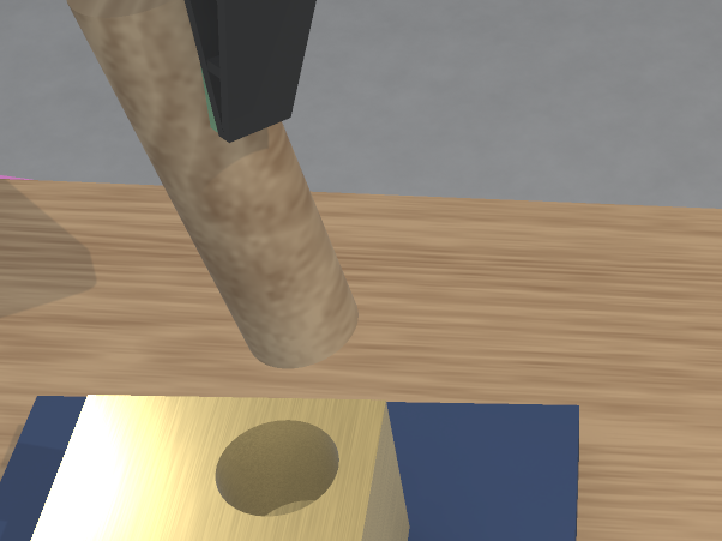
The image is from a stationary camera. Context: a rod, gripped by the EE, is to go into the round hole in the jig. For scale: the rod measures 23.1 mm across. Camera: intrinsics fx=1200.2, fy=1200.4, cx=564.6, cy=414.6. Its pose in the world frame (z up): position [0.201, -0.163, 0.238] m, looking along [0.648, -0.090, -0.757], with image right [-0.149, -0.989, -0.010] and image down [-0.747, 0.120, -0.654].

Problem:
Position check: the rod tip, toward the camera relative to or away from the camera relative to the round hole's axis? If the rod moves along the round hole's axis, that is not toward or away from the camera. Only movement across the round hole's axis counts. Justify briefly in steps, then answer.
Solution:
Tip at (302, 325), round hole at (277, 466)
Gap along the axis ≈ 32.6 mm
Pushed straight in, it lands at (328, 429)
Its miss has a component of 22.3 px away from the camera
Scale that way ≈ 3.43 px/mm
Offset = 22.3 / 3.43 = 6.5 mm
So: Away

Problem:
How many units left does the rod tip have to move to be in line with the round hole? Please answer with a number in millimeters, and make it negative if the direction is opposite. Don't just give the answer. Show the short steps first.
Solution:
Tip at (302, 325), round hole at (277, 466)
Gap along the axis ≈ 32.6 mm
Pushed straight in, it lands at (328, 429)
Its miss has a component of 59.2 px right
Scale that way ≈ 4.65 px/mm
Offset = 59.2 / 4.65 = 12.7 mm
So: 12.7

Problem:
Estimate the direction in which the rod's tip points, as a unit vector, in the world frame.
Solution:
[0.01, -0.14, -0.99]

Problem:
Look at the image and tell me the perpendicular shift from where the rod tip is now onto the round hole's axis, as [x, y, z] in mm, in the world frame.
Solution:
[-8.8, 11.2, 0.0]

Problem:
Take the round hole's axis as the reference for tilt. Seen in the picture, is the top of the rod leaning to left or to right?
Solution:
left

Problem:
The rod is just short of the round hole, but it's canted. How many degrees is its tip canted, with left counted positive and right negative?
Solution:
-8°

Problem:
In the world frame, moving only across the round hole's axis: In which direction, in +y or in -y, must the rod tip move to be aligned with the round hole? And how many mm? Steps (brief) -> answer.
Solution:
Move right ≈ -12.7 mm, along [0.19, -0.98, 0.00]
Move away from the camera ≈ -6.5 mm, along [0.98, 0.19, 0.00]
y: -12.7 × -0.98 + -6.5 × 0.19 = 11.2 mm
So: 11.2 mm +y

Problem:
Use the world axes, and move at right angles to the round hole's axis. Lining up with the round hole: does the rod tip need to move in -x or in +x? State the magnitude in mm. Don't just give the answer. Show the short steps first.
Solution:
Move right ≈ -12.7 mm, along [0.19, -0.98, 0.00]
Move away from the camera ≈ -6.5 mm, along [0.98, 0.19, 0.00]
x: -12.7 × 0.19 + -6.5 × 0.98 = -8.8 mm
So: 8.8 mm -x

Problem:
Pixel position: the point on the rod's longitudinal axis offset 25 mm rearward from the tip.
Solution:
(260, 234)

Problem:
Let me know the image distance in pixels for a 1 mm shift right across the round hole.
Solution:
4.7

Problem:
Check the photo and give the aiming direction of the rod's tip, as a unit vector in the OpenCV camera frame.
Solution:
[0.15, 0.62, 0.77]

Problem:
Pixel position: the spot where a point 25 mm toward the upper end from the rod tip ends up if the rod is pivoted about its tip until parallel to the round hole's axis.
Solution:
(279, 230)
